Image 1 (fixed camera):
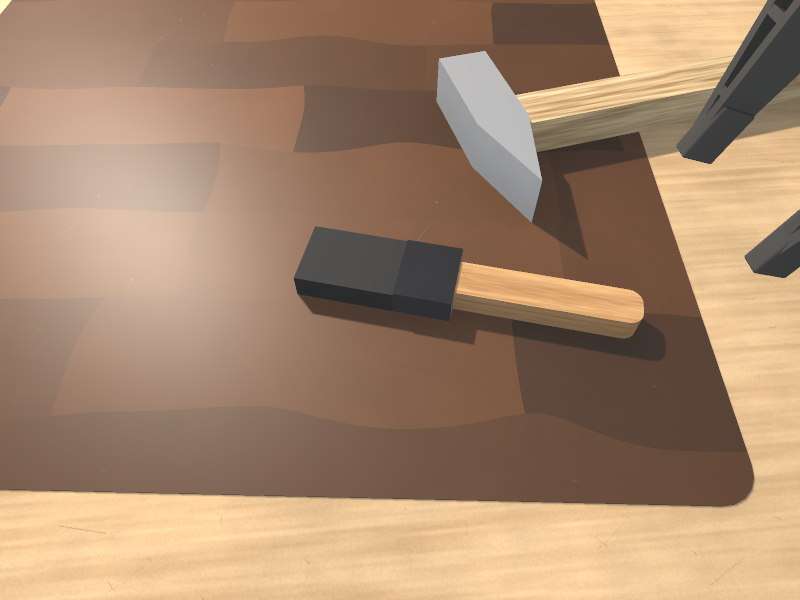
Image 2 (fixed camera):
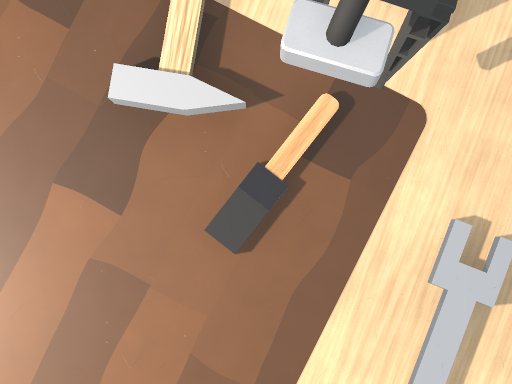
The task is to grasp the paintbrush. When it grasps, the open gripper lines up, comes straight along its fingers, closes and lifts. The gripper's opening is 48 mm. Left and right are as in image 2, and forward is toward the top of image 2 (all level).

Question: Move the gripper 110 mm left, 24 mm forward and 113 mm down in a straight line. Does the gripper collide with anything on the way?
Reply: Yes.
